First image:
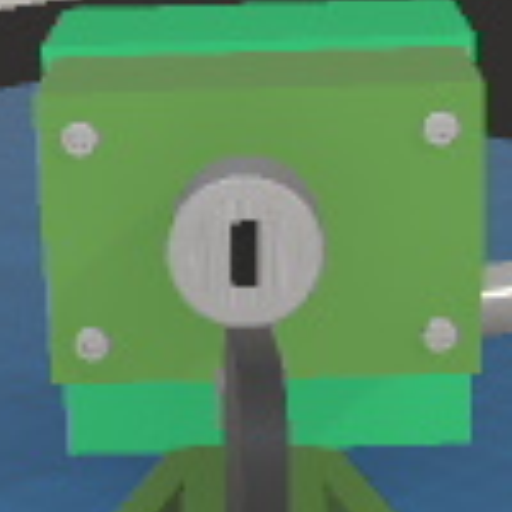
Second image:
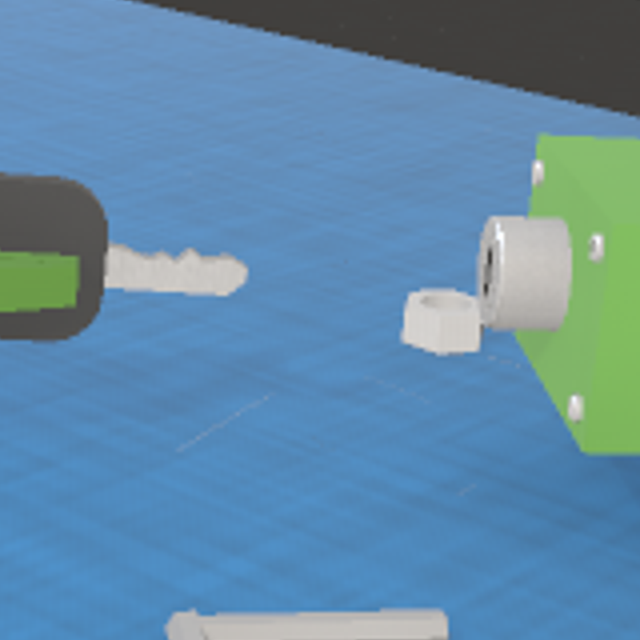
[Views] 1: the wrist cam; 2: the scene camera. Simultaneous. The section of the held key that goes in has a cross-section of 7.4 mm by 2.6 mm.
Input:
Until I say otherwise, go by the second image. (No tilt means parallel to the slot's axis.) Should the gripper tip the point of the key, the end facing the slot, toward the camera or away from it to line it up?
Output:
Toward the camera

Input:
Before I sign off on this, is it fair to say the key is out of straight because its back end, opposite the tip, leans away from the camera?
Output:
No

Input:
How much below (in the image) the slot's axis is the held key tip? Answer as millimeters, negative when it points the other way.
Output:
1.6

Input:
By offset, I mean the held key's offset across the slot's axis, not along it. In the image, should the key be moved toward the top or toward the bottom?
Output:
Top

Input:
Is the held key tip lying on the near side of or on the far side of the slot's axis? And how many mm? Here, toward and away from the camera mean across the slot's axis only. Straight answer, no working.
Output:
far side, 2.0 mm

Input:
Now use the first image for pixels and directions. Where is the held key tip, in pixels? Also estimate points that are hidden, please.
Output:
(229, 381)

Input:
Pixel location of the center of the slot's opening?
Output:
(244, 254)

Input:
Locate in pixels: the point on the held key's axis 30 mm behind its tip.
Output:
(248, 474)

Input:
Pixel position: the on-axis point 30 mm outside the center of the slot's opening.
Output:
(243, 328)

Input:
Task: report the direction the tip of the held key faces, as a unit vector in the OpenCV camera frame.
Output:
[-0.07, -0.28, 0.96]

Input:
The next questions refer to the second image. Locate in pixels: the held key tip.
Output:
(245, 273)

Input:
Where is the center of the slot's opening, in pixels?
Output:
(488, 272)

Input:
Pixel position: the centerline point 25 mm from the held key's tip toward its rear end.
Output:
(95, 263)

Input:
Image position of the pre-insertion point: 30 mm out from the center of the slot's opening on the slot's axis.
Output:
(310, 265)

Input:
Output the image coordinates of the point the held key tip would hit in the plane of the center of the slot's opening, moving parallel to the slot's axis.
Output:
(485, 281)

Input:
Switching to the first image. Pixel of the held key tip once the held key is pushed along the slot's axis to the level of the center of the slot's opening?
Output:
(233, 272)
